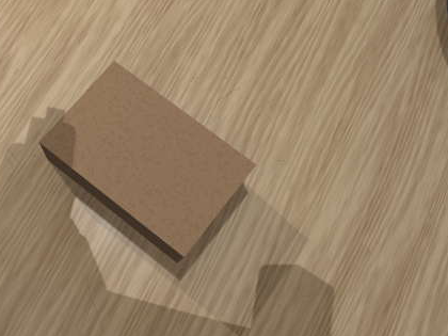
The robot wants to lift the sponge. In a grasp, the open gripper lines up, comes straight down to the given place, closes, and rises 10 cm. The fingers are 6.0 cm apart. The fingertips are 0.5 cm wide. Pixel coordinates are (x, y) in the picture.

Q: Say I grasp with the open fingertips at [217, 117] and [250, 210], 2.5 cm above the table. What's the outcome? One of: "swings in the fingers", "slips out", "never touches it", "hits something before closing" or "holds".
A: slips out
